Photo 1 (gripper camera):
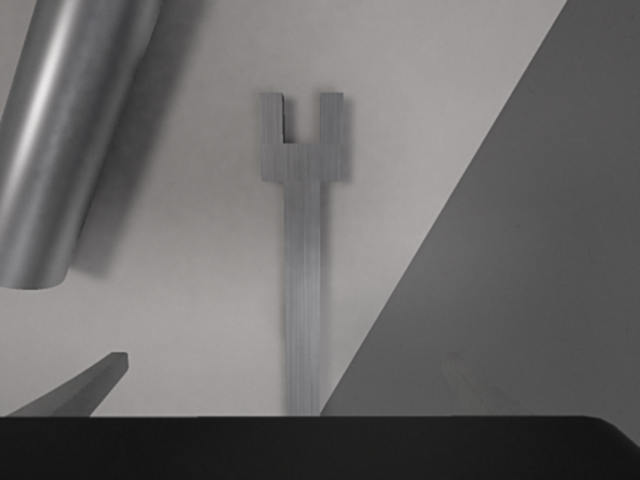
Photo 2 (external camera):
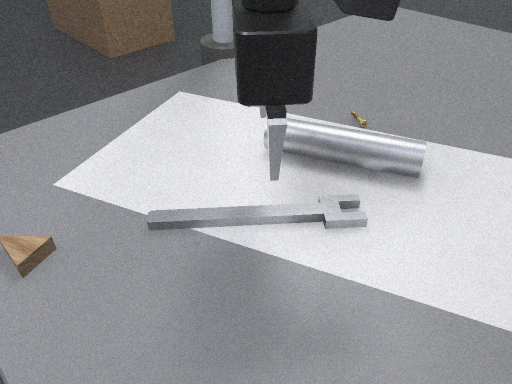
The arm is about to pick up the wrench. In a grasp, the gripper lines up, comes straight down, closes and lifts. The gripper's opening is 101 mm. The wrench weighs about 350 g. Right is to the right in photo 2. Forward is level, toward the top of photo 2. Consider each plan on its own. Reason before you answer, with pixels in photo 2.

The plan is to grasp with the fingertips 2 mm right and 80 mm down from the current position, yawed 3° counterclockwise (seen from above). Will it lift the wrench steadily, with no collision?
Open fingertips: (262, 183) and (277, 248)
Their height above the table: 5 mm
Way in: clear.
The fingers overlap it by 6 mm from their tips.
Width at the pads: 17 mm
Once gripped, the pads press on it head-on.
Weight: about 350 g
Center of mass: (266, 214), 4 mm horizontally from the middle of where it's gripped
The pads can hold that.
Answer: Yes

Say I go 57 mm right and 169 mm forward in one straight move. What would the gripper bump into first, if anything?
Path of the gripper's tip: (268, 144) to (312, 69)
Height above the table: 85 mm to 85 mm
Nothing is in the way.
Answer: Nothing

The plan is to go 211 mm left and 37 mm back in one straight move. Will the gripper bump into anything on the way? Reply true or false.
Path of the gripper's tip: (268, 144) to (13, 170)
Height above the table: 85 mm to 85 mm
Nothing is in the way.
Answer: false

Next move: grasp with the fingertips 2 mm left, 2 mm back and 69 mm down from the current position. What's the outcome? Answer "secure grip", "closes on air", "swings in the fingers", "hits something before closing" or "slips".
Open fingertips: (261, 176) and (269, 242)
Their height above the table: 16 mm
Way in: clear.
Between the pads: nothing. They close 5 mm short of it.
Answer: closes on air

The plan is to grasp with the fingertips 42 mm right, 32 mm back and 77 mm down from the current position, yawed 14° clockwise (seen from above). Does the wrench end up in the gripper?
Open fingertips: (308, 272) and (317, 199)
Their height above the table: 7 mm
Way in: a finger hits the wrench at (320, 197).
Answer: No.
